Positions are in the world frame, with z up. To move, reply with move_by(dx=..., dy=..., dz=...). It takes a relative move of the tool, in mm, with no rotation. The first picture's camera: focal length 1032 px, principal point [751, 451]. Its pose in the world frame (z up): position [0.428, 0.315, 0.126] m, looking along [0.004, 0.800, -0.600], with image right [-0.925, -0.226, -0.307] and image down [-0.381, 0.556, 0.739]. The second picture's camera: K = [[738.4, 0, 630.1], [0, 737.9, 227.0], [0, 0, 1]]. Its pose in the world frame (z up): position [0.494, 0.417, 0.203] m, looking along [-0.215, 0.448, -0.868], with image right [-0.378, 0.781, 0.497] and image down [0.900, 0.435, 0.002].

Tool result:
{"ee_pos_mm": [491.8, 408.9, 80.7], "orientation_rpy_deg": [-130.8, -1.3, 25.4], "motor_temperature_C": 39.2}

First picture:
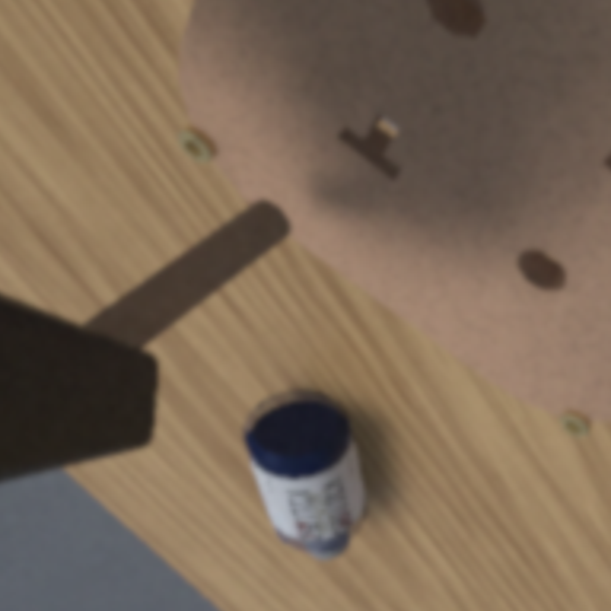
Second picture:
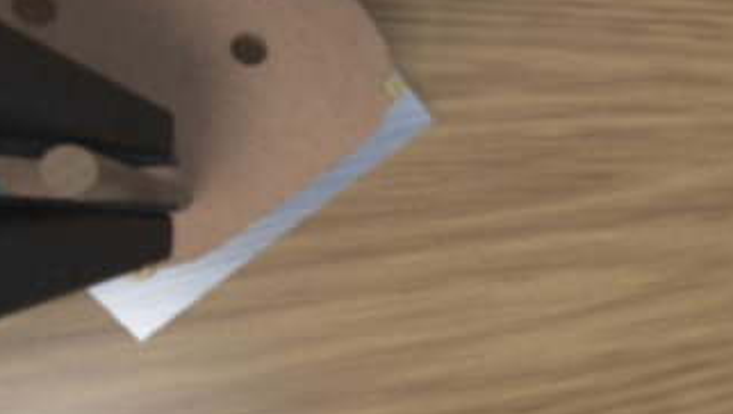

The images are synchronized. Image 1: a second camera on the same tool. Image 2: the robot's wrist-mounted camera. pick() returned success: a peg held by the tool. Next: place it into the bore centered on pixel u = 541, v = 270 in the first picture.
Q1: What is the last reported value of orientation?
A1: [-130.8, -1.3, 25.4]

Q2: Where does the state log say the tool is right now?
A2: [491.8, 408.9, 80.7]
